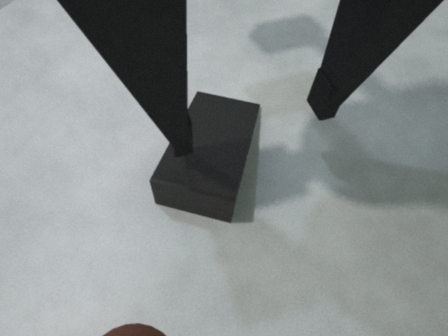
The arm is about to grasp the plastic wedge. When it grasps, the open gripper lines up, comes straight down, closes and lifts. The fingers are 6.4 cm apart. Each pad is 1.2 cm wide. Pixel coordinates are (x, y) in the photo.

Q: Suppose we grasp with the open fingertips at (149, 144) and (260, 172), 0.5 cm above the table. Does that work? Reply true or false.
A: true
